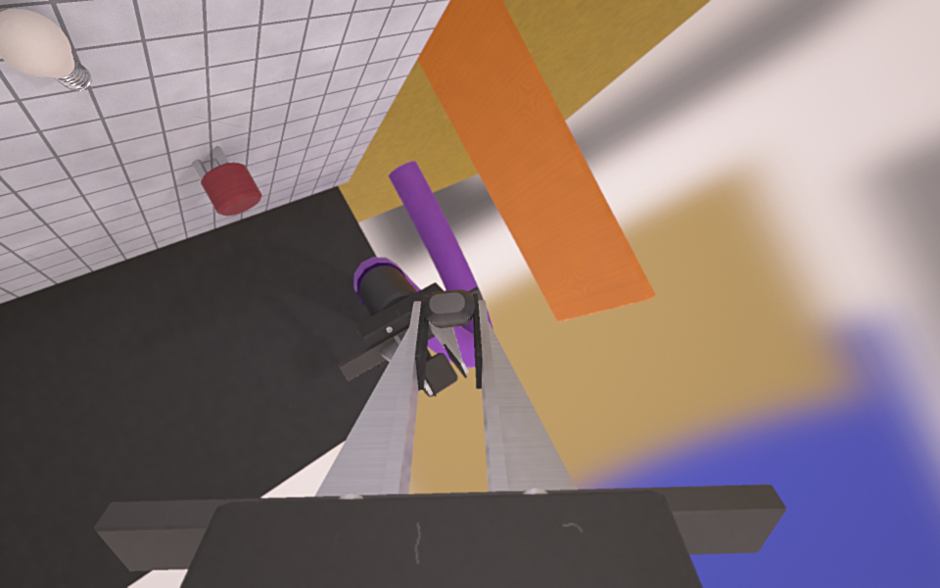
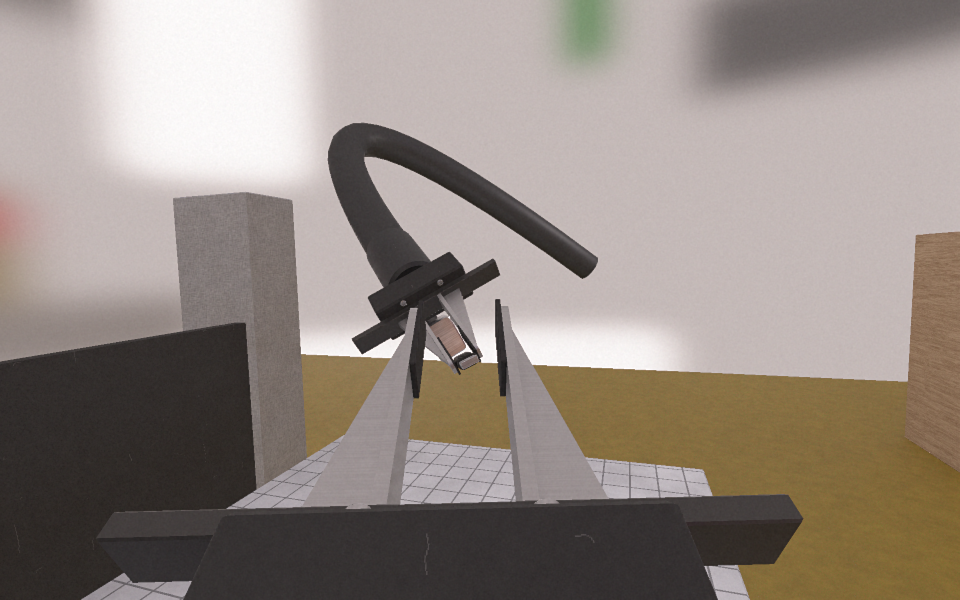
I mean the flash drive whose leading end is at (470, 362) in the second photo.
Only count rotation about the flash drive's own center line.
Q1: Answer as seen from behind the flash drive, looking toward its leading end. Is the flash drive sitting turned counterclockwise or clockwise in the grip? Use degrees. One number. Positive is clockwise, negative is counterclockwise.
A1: -4

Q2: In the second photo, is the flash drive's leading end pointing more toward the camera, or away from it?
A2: toward

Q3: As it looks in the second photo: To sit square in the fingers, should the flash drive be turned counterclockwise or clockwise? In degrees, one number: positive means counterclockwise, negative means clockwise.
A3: +4
